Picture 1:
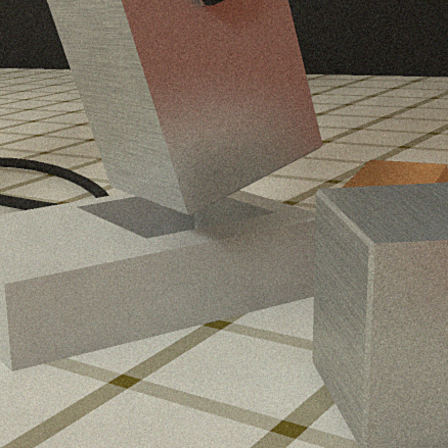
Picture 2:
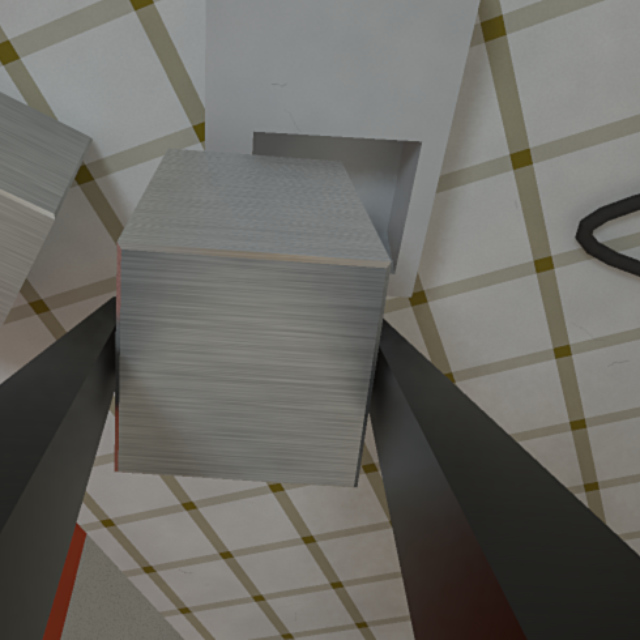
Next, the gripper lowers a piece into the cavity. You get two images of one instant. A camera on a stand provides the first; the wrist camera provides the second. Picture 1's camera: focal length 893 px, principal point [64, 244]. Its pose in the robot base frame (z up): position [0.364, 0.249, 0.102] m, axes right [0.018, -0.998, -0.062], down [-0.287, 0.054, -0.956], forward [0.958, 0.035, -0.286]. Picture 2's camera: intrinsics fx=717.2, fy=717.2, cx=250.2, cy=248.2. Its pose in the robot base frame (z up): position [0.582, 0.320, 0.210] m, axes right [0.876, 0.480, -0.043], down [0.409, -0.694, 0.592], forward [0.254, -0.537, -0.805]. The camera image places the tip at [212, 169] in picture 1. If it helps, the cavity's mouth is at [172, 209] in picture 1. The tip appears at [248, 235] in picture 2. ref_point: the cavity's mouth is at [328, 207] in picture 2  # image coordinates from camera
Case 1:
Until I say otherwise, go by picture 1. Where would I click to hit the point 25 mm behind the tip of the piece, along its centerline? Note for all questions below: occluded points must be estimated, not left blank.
[189, 93]
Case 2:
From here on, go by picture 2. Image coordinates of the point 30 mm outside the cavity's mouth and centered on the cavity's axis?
[333, 267]
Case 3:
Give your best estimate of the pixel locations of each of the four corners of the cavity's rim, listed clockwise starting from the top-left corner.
[253, 131], [422, 141], [394, 274], [246, 265]
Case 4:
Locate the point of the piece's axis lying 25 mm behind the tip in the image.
[247, 267]
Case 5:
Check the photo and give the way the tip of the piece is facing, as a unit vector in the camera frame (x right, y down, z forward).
[0.01, -0.34, 0.94]
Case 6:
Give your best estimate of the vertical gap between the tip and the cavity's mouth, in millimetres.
18
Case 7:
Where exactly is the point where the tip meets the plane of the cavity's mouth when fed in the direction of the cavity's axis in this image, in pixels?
[251, 202]
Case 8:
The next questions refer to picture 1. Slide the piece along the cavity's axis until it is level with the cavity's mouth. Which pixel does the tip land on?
[212, 224]
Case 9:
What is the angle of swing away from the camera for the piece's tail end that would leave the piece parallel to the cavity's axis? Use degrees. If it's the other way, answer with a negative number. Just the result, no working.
8
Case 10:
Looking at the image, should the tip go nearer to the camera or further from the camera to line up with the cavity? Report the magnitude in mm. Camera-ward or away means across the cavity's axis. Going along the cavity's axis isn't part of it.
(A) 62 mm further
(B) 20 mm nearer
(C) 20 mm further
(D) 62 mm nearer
C
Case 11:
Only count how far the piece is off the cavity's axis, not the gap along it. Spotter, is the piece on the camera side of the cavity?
Yes
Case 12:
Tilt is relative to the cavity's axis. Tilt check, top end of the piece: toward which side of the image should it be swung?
Right
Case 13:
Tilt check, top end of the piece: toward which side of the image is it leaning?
Left
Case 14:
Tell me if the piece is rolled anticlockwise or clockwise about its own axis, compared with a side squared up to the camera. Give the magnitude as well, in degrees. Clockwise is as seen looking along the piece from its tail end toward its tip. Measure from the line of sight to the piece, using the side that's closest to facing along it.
28° anticlockwise
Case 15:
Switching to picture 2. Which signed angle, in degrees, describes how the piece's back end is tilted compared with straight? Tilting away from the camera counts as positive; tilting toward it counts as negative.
-16°
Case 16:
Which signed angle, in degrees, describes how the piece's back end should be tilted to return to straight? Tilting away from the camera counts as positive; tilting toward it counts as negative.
+16°
